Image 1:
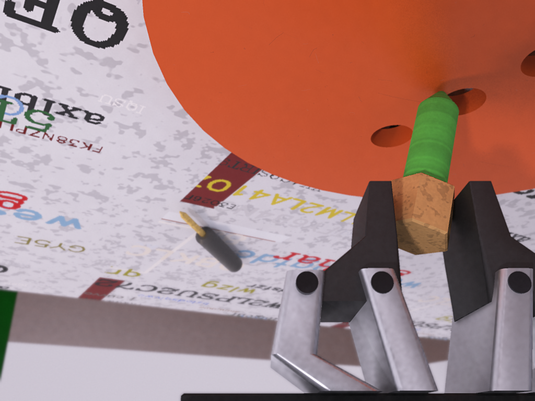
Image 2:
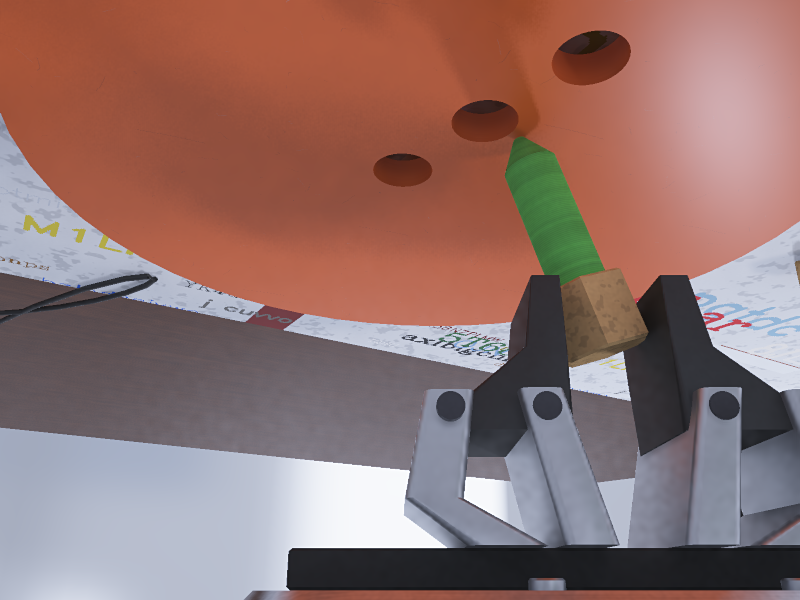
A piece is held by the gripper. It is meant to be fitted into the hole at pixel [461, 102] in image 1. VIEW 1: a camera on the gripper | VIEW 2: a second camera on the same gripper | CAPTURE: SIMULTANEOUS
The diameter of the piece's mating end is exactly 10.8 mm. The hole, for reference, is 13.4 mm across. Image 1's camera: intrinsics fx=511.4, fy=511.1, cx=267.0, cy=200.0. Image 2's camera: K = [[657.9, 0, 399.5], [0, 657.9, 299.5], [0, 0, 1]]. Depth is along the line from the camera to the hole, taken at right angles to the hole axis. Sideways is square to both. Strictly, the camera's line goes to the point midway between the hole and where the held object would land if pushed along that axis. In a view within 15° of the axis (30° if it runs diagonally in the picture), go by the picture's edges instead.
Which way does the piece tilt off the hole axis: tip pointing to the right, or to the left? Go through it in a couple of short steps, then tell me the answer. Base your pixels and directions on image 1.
Tip at (441, 93)
30 mm back along its center line: (424, 180)
If it were straight, that would be at (460, 189)
The difference has a component of 32.0 px to the left
At about 4.16 px/mm, that's 32.0 / 4.16 = 7.7 mm
Its back end leans asin(7.7 / 30) = 15° that way, so its tip points to the right
Answer: right
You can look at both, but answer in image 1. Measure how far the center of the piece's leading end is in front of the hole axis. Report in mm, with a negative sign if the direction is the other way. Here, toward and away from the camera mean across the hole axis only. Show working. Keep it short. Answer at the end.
Image 1: tip at (441, 93), hole at (461, 102)
Image 2: tip at (518, 139), hole at (484, 122)
Let g be the gap along the axis, d the offset away from image 1's camera, and s the offset to the right in image 1
s ≈ -4.9 mm
In image 1 it looks -3.8 mm out along the axis: 0.84 g + 0.55 d + 0.01 s = -3.8
In image 2 it looks 4.0 mm out along the axis: 0.8 g - 0.58 d + 0.17 s = 4.0
Solving: g = 0.5 mm, d = -7.6 mm
Answer: 7.6
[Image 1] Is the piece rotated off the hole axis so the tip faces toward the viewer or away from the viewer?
away
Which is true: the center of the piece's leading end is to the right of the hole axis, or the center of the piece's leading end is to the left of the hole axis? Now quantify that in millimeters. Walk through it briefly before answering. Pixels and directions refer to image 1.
Tip at (441, 93), hole at (461, 102)
Gap along the axis ≈ 0.5 mm
Pushed straight in, it lands at (440, 92)
Its miss has a component of 18.3 px to the left
Scale that way ≈ 3.77 px/mm
Offset = 18.3 / 3.77 = 4.9 mm
Answer: left, 4.9 mm
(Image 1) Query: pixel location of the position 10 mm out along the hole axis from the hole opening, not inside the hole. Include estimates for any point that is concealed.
(468, 131)
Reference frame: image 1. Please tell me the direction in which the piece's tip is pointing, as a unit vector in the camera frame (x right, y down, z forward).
[0.30, -0.83, 0.48]
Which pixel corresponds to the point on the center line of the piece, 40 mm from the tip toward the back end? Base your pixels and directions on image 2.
(593, 317)
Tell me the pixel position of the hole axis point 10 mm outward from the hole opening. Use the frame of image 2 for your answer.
(486, 164)
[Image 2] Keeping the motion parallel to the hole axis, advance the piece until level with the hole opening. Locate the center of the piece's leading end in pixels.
(518, 137)
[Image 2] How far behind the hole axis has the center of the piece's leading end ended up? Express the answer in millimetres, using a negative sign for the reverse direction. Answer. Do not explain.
6.2
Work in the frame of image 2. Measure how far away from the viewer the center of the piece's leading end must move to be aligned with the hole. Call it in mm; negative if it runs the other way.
-6.2
